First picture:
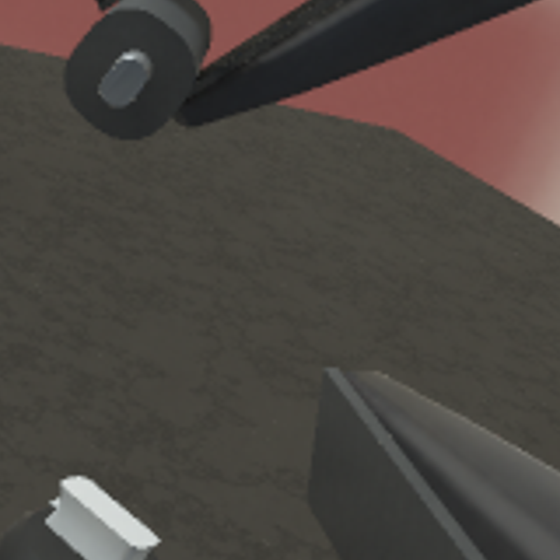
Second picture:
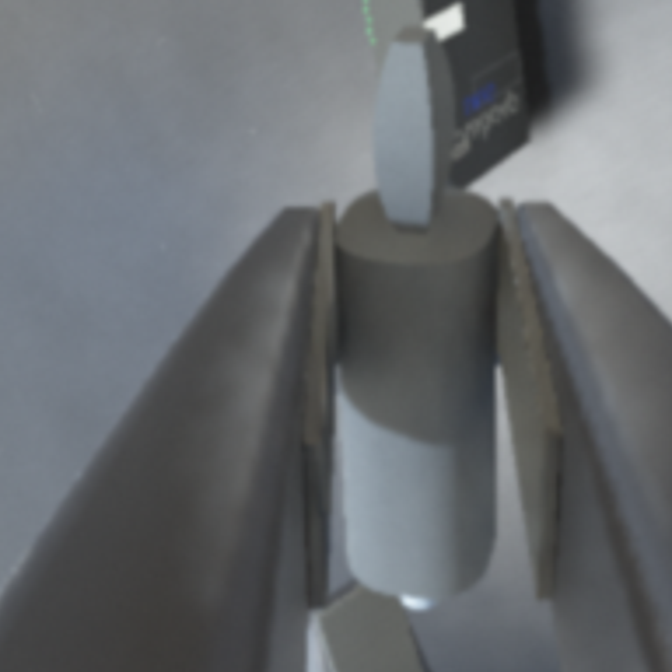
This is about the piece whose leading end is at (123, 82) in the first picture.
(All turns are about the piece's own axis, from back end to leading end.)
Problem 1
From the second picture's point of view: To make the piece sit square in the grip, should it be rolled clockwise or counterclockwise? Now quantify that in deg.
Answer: counterclockwise, 17°

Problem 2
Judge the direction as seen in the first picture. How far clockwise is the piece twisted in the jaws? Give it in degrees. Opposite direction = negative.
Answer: -17

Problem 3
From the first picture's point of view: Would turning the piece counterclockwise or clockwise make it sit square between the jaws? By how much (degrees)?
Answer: clockwise, 17°

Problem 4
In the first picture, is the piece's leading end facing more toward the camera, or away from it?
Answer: toward
